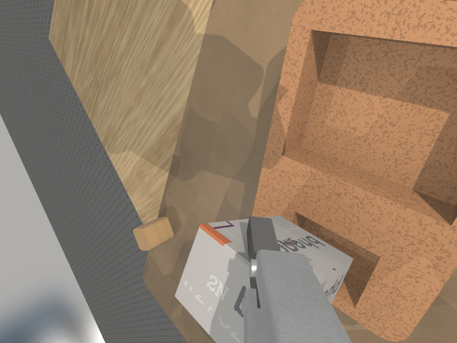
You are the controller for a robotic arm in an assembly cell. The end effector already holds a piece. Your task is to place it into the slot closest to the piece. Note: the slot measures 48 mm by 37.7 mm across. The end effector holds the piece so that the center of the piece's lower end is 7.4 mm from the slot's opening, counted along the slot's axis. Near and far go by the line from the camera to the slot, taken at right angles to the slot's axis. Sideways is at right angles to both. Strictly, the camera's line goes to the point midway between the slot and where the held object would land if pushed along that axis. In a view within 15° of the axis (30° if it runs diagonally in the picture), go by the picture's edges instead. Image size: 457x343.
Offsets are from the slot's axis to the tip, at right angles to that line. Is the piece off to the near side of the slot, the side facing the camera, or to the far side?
far

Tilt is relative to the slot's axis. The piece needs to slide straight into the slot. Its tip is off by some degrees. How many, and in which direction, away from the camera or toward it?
17 degrees, away from the camera.

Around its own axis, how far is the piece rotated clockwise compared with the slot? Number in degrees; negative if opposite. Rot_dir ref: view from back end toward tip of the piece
-1

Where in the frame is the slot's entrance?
[324, 258]

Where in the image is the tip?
[301, 262]

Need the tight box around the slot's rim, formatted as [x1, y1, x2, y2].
[281, 211, 380, 307]

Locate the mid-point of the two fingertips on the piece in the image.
[249, 269]

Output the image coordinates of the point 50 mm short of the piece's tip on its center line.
[252, 283]

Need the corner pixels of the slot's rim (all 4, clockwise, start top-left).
[295, 211], [380, 257], [354, 307], [281, 259]

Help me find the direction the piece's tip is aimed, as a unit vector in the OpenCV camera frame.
[0.63, 0.07, 0.77]

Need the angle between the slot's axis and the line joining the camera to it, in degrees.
40°

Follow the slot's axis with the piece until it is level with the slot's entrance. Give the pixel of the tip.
[307, 256]

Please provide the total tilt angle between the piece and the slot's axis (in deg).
20°
